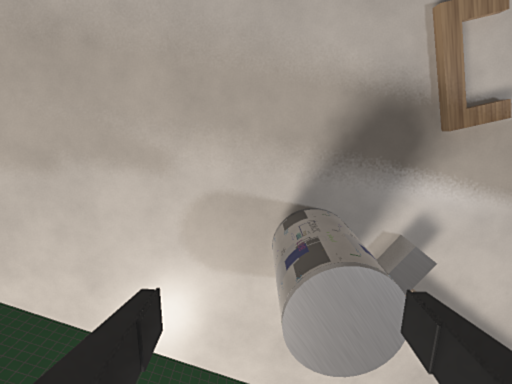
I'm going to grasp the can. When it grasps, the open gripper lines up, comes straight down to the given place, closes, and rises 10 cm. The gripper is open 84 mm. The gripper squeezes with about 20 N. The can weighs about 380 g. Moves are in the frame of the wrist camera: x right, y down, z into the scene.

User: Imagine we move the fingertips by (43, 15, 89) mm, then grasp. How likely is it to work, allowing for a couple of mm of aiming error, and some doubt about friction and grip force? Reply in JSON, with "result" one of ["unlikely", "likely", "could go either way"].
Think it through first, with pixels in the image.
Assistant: Open fingertips: (271, 277) and (401, 278)
Their height above the table: 85 mm
Way in: clear.
The fingers overlap it by 25 mm from their tips.
Width at the pads: 72 mm
Once gripped, the pads press on it about 10° from head-on.
Weight: about 380 g
Center of mass: (324, 275), 15 mm horizontally from the middle of where it's gripped
The pads can hold that.
Answer: {"result": "likely"}

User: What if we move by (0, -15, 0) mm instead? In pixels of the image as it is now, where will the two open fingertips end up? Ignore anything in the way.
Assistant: (161, 265) and (403, 268)

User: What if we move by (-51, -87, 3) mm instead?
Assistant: (23, 63) and (257, 66)

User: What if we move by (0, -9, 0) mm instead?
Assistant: (161, 282) and (403, 285)

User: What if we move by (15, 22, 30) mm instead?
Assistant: (217, 330) and (403, 332)

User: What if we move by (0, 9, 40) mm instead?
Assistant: (188, 294) and (361, 296)

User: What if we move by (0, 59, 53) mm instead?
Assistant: (193, 381) and (353, 382)

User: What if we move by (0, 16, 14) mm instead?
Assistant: (173, 335) and (385, 337)
